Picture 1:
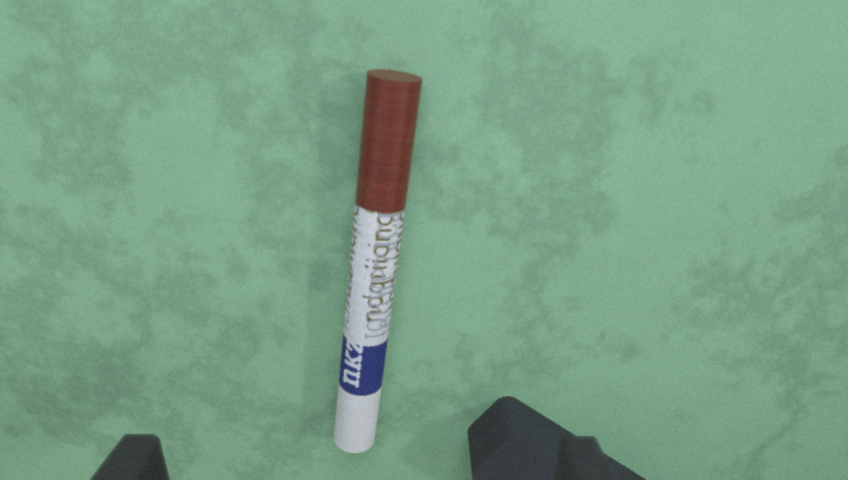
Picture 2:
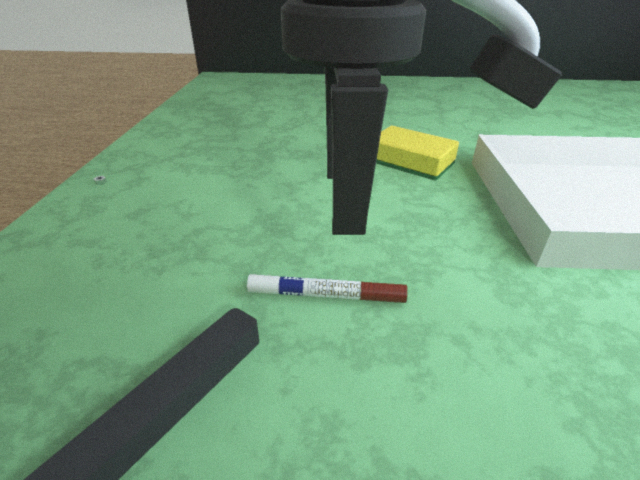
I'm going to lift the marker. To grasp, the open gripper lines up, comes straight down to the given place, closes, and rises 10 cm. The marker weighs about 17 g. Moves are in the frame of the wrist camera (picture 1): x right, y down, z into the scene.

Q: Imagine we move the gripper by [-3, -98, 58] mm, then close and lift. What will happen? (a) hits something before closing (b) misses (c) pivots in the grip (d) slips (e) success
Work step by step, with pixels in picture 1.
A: Open fingertips: [244, 56] and [498, 59]
Their height above the table: 6 mm
Way in: clear.
The fingers overlap it by 10 mm from their tips.
Width at the pads: 15 mm
Once gripped, the pads press on it head-on.
Weight: about 17 g
Center of mass: [371, 283], 68 mm horizontally from the middle of where it's gripped
The pads can hold that.
Answer: e
